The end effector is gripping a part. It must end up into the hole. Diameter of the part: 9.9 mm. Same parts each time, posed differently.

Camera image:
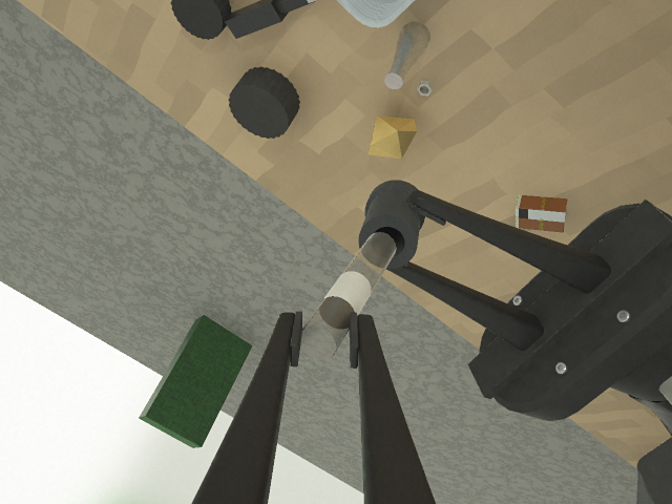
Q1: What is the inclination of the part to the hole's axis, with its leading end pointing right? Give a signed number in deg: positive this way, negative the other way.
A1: 10
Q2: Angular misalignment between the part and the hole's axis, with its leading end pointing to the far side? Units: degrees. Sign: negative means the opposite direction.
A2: -5
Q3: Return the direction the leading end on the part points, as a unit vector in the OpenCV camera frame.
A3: [0.35, -0.44, 0.83]

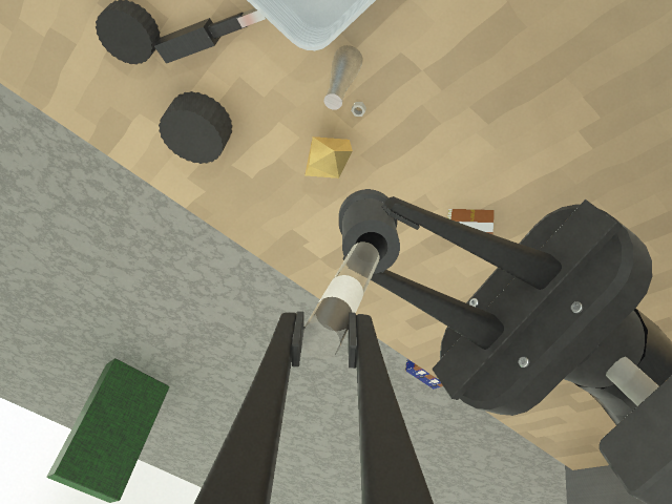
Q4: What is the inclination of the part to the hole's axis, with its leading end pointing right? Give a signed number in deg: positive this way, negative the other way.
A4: 13
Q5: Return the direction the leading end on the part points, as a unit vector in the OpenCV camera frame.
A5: [0.24, -0.37, 0.90]

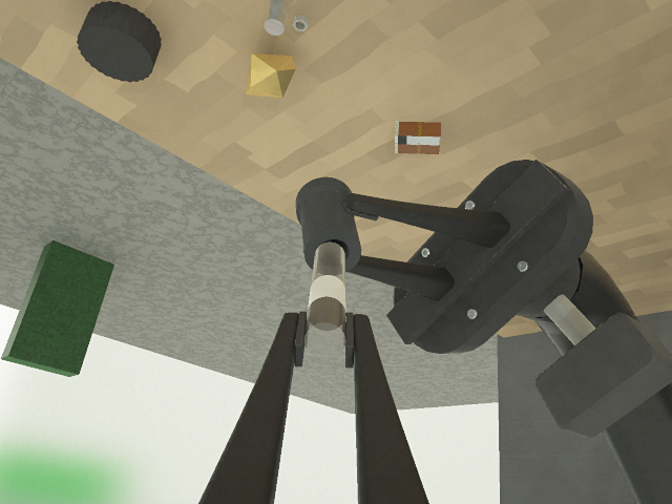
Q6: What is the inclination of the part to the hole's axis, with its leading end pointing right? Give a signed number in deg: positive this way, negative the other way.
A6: 4
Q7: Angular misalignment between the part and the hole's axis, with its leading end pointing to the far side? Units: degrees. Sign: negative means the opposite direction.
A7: 15
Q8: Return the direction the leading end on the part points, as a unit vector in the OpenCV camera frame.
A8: [0.01, -0.37, 0.93]

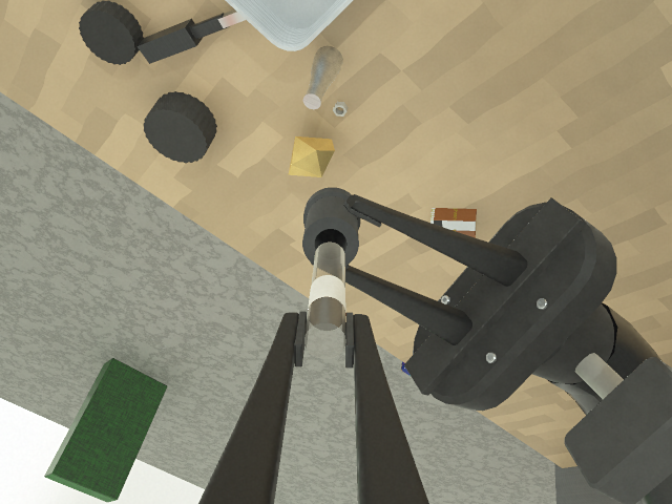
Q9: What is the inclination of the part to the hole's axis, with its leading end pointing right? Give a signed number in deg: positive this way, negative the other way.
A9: 0
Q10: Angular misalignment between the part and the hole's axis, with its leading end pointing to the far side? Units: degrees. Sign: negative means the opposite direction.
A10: 0
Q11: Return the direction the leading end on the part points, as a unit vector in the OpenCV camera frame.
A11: [0.01, -0.37, 0.93]

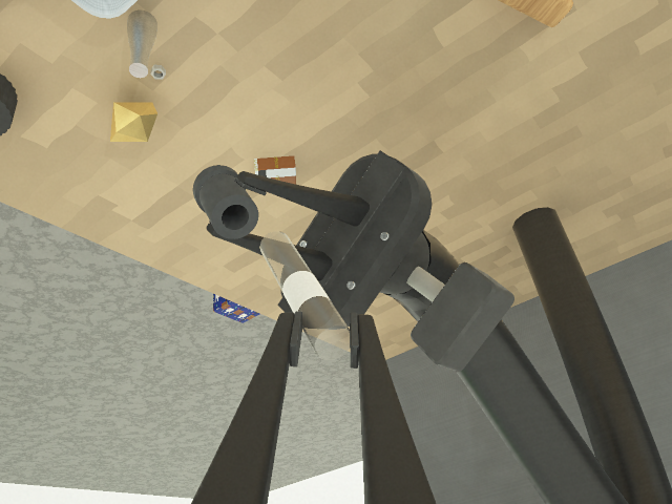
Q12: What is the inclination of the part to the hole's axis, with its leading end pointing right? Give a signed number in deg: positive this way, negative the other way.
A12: 2
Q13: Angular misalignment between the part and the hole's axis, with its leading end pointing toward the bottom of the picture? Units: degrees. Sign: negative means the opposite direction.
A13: 0
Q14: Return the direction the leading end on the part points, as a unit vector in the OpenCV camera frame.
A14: [-0.35, -0.45, 0.82]

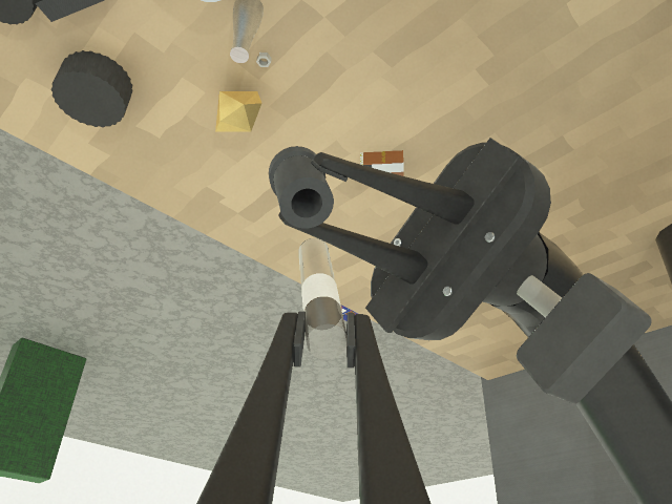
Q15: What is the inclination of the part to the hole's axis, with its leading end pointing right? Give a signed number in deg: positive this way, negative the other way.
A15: 4
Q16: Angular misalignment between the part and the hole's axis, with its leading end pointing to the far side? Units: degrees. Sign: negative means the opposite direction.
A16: 5
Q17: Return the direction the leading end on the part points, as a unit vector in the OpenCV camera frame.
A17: [-0.10, -0.40, 0.91]

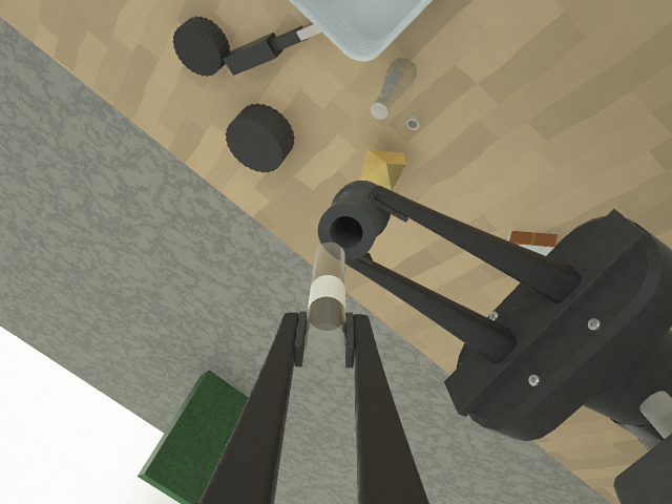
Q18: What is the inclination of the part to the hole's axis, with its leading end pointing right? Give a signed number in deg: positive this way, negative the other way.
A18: -11
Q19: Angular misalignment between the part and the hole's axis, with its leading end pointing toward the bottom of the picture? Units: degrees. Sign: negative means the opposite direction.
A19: -3
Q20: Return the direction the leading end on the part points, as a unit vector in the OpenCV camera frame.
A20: [0.01, -0.37, 0.93]
